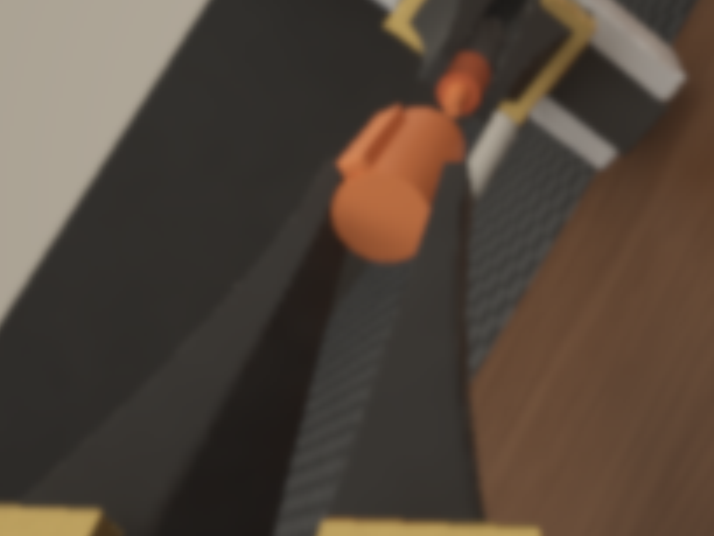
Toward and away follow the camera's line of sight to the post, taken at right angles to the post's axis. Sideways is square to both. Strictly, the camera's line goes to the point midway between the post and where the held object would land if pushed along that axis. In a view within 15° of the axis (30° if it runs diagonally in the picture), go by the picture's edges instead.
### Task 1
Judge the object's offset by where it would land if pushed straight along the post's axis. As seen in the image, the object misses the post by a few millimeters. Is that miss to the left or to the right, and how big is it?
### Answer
To the left, 1 mm
